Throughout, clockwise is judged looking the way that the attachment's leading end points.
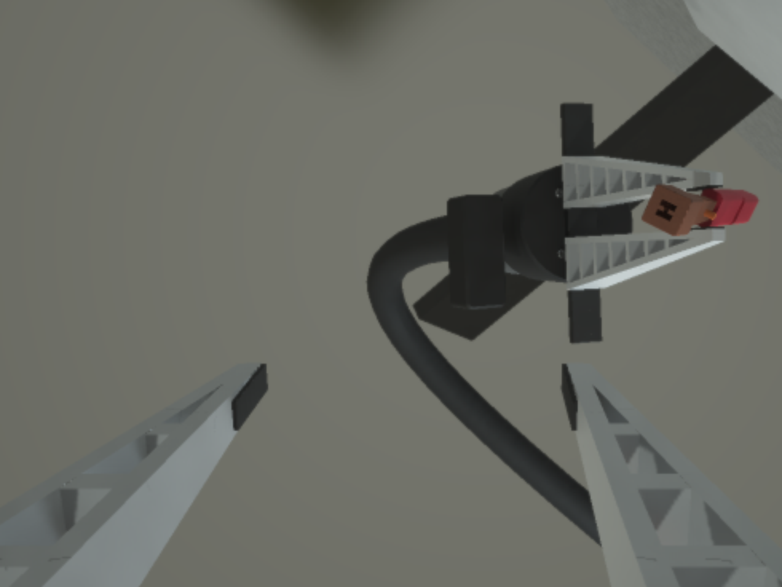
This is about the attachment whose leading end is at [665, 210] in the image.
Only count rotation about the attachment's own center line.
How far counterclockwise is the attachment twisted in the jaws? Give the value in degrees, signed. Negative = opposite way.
29
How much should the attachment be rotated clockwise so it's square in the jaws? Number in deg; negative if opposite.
29
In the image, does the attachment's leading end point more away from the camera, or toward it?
toward
